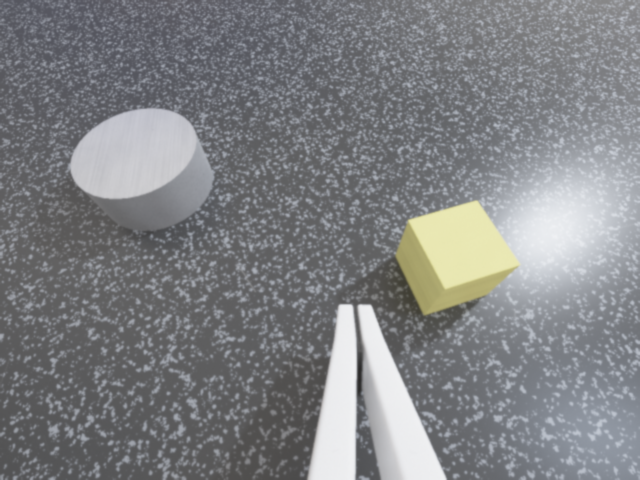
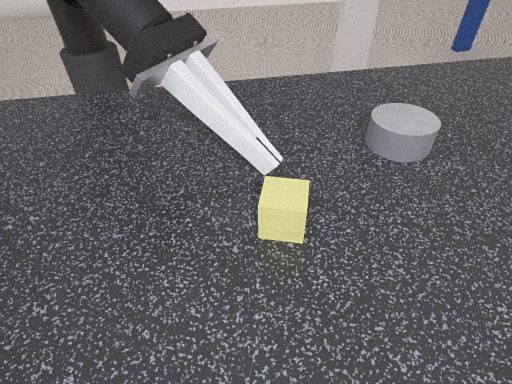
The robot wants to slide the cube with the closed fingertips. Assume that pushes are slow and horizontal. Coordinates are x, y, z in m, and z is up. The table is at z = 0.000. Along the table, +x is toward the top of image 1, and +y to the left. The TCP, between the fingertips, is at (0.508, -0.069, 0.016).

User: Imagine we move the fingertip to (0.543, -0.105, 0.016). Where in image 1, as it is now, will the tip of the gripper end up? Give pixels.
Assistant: (423, 252)

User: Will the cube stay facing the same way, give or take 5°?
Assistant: No
